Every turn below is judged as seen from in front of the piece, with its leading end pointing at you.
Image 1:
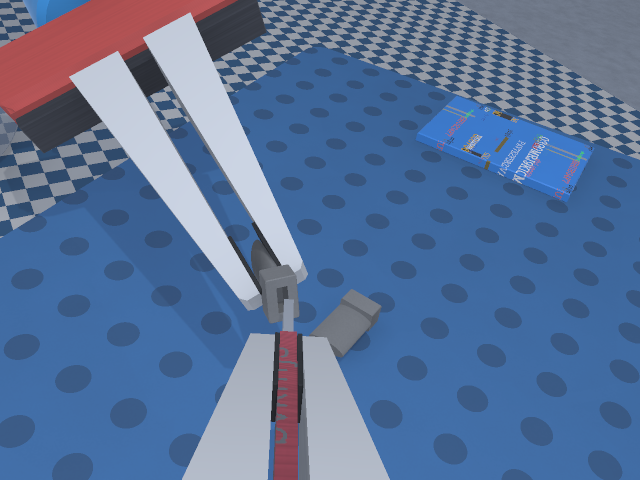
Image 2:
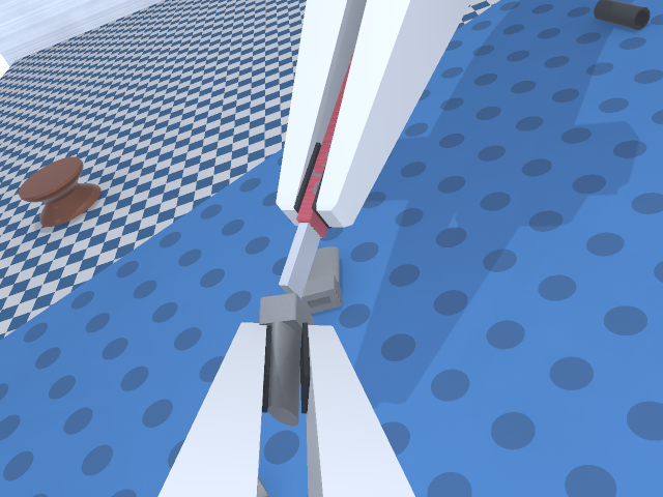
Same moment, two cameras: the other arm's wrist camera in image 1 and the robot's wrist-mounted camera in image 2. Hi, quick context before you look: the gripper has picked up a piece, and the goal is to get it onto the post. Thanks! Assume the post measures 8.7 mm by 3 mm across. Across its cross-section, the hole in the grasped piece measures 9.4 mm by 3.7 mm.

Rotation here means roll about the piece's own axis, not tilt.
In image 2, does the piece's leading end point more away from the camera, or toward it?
Away
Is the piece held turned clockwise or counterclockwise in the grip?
Clockwise
